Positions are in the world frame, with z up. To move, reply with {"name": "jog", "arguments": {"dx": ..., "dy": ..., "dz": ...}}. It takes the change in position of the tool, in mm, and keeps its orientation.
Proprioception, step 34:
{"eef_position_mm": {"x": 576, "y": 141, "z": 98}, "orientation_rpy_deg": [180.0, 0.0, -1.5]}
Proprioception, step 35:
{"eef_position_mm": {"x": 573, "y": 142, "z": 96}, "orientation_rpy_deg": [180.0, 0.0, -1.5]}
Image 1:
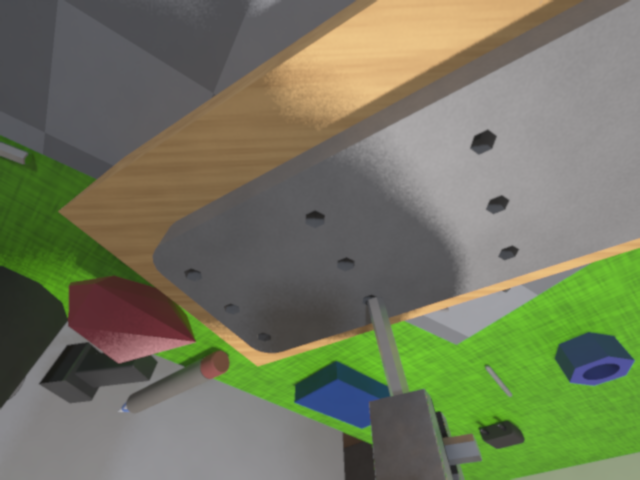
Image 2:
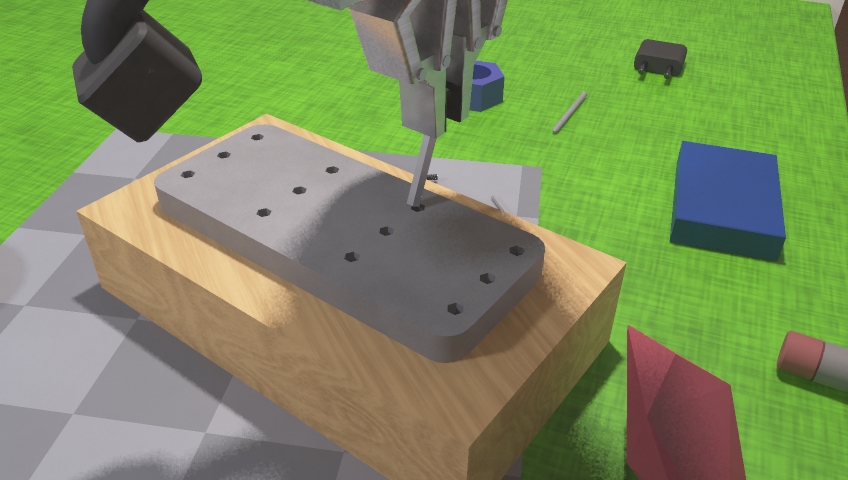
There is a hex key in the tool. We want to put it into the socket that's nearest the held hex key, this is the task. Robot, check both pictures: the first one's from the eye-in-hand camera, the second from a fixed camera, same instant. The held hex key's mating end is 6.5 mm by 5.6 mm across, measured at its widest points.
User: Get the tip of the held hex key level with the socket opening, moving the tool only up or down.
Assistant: {"name": "jog", "arguments": {"dx": 0, "dy": 0, "dz": -1}}
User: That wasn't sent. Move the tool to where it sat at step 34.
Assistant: {"name": "jog", "arguments": {"dx": 3, "dy": -1, "dz": 2}}
